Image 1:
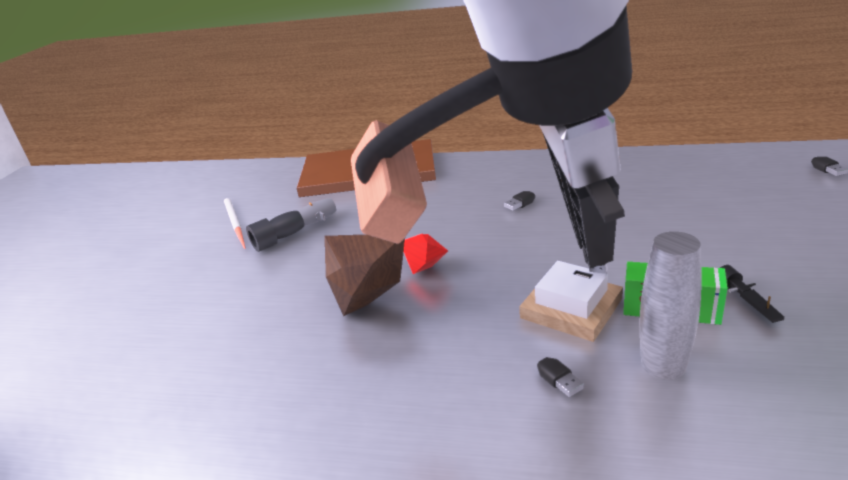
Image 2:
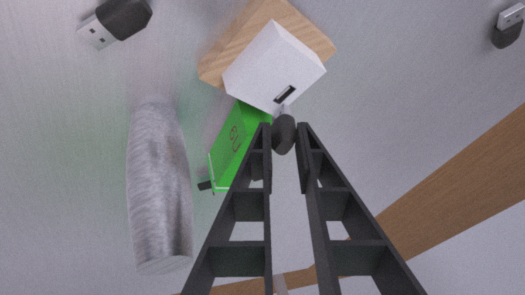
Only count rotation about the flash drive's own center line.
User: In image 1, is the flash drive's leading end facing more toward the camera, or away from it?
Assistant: away
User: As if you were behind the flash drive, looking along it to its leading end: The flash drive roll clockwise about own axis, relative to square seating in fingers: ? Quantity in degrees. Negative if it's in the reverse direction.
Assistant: 32
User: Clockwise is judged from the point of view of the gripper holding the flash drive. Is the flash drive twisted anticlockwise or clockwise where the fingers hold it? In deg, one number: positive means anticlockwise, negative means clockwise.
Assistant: -32
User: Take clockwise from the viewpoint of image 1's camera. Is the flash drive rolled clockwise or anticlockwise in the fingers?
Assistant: clockwise
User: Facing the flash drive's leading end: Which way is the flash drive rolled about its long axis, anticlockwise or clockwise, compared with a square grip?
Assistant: anticlockwise
